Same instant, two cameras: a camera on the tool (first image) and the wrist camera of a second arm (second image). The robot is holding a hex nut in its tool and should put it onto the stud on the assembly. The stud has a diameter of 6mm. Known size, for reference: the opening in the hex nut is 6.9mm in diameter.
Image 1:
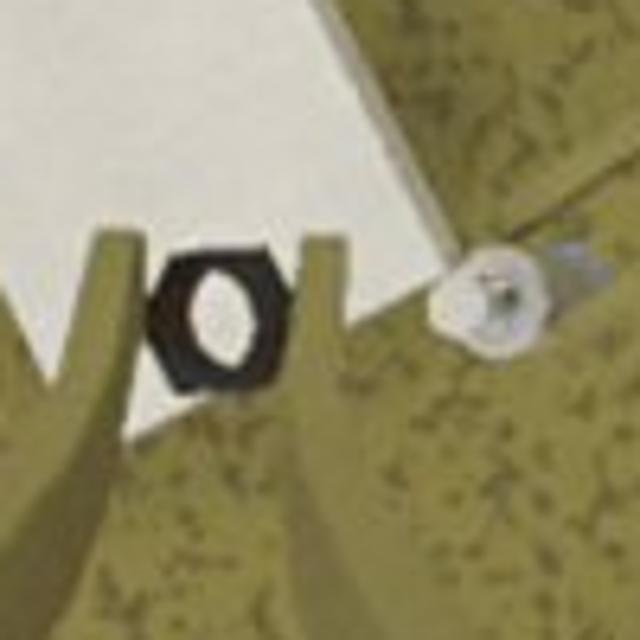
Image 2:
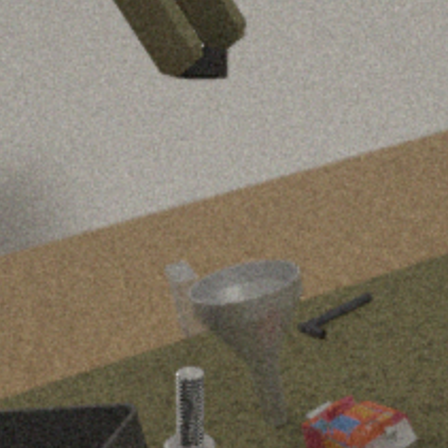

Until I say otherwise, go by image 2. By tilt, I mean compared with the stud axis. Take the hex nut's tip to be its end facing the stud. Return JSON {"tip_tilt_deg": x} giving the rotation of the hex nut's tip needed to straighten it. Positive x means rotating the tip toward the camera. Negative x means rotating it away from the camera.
{"tip_tilt_deg": -7}

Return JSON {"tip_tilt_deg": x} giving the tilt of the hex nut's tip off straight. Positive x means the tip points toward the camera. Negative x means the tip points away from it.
{"tip_tilt_deg": 7}
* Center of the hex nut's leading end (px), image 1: (236, 314)
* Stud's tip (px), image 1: (455, 305)
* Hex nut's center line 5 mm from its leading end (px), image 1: (207, 323)
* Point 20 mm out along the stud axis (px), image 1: (401, 311)
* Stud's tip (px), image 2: (190, 372)
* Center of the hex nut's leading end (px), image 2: (199, 78)
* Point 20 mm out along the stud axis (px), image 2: (190, 280)
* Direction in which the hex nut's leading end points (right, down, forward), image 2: [-0.01, 0.99, 0.16]
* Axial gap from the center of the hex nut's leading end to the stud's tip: 59.7 mm
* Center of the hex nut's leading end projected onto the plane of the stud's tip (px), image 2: (198, 371)
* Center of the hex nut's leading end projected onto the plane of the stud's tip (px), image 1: (440, 295)
